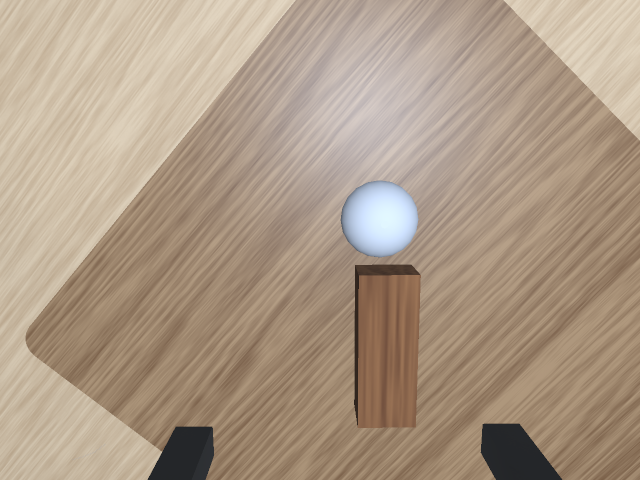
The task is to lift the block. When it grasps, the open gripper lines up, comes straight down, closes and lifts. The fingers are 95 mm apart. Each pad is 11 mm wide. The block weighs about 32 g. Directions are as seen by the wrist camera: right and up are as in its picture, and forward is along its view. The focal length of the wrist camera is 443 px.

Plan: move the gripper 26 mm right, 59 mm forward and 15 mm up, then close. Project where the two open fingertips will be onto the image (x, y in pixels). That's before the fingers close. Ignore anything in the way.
(296, 354) and (490, 352)

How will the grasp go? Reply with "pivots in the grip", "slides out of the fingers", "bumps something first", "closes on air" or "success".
closes on air
